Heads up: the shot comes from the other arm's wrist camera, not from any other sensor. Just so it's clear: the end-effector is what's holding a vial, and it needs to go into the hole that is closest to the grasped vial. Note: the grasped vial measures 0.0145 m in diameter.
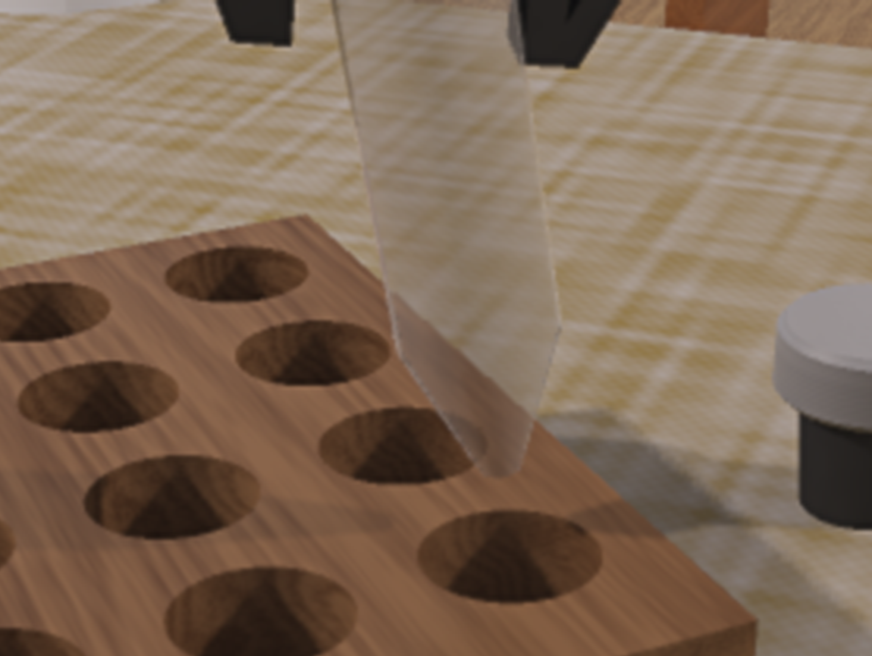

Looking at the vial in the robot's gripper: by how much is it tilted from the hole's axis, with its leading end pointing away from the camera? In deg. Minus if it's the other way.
0
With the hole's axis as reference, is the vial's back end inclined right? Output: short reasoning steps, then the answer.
Leading end at (500, 468)
30 mm back along its center line: (447, 145)
If it were straight, that would be at (503, 141)
The difference has a component of 55.8 px left
At about 12.17 px/mm, that's 55.8 / 12.17 = 4.6 mm
Its back end leans asin(4.6 / 30) = 9° that way, so its leading end points right
=> no
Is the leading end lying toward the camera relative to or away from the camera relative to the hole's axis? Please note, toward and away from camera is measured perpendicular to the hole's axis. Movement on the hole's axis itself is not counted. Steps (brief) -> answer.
Leading end at (500, 468), hole at (509, 555)
Gap along the axis ≈ 6.0 mm
Pushed straight in, it lands at (500, 526)
Its miss has a component of 28.4 px away from the camera
Scale that way ≈ 5.47 px/mm
Offset = 28.4 / 5.47 = 5.2 mm
=> away
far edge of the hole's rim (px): (510, 509)
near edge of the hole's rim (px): (509, 603)
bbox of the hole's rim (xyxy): [416, 509, 602, 603]
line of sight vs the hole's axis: 60°
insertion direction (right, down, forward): [0.02, 0.81, 0.58]
